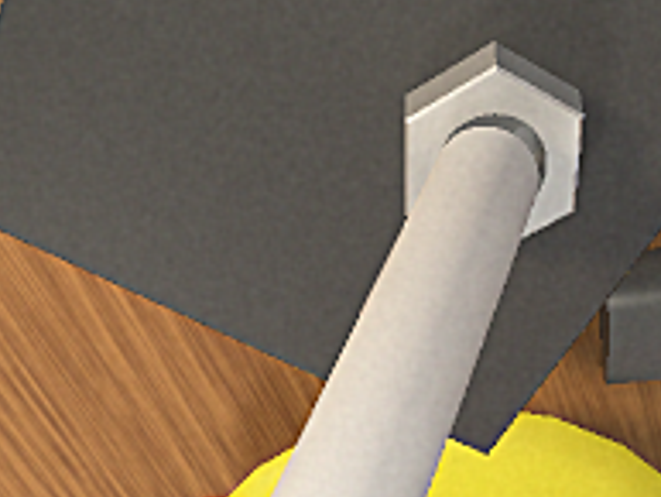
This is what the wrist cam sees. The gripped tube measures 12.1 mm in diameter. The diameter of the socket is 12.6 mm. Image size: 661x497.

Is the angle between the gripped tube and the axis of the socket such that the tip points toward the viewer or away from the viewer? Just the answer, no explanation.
Away
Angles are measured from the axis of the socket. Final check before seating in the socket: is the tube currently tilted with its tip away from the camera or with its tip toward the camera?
It is tilted with its tip 4° away from the camera.
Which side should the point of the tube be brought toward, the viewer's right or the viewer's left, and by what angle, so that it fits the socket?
The viewer's left, 13°
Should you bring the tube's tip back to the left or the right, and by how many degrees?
The left, 13°
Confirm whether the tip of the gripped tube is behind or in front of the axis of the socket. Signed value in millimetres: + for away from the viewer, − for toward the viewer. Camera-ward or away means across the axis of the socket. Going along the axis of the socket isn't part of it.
-0.2
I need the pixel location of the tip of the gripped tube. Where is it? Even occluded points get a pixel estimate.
(486, 179)
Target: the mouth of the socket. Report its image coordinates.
(491, 168)
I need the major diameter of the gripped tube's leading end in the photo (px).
107 px
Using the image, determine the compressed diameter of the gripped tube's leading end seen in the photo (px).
102 px
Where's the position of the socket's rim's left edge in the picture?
(437, 175)
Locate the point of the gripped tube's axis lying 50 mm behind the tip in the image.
(379, 430)
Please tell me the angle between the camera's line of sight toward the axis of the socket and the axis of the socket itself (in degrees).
27°
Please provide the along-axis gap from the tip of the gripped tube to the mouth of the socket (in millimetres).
2.9 mm
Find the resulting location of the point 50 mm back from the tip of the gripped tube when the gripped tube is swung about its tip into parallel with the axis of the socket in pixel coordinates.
(506, 454)
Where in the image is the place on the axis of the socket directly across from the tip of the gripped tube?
(492, 180)
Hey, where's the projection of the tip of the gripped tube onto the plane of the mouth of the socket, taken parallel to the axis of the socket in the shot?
(485, 167)
